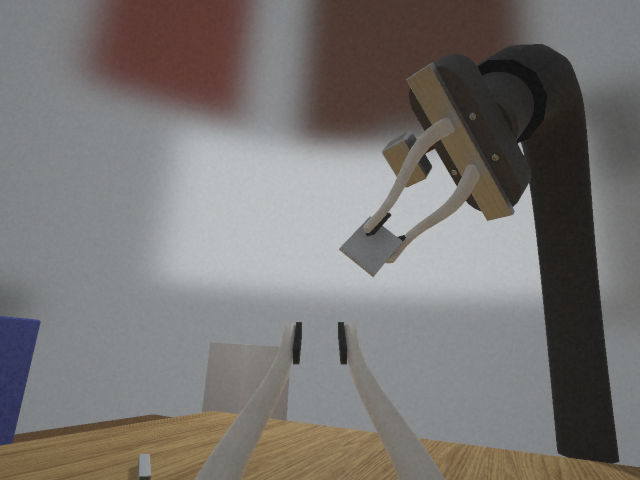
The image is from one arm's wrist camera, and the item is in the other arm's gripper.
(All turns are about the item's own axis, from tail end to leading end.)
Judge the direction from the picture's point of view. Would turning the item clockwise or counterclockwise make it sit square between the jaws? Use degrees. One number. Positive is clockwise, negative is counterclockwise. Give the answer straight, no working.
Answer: +28
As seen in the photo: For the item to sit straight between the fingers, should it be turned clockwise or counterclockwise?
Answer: Clockwise
